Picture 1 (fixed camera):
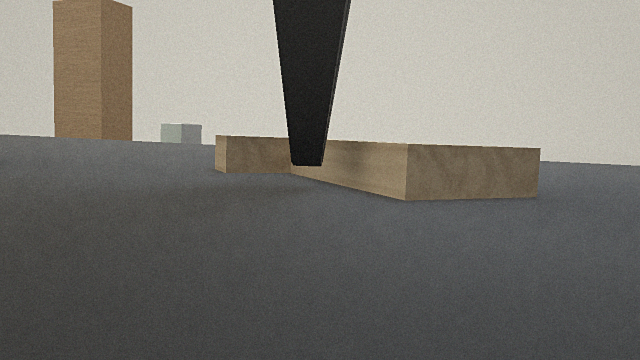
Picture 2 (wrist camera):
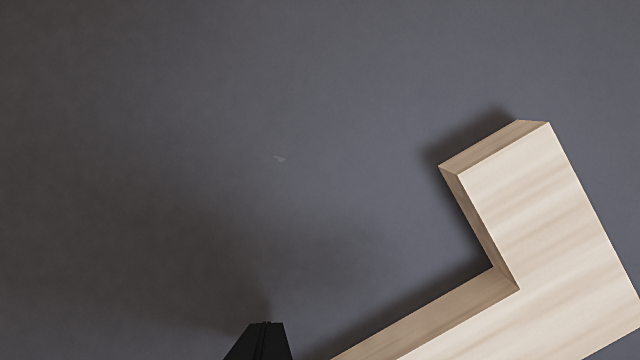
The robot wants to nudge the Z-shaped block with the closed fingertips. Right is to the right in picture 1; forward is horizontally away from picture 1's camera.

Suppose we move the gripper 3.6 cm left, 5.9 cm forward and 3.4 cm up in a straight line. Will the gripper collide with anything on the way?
No
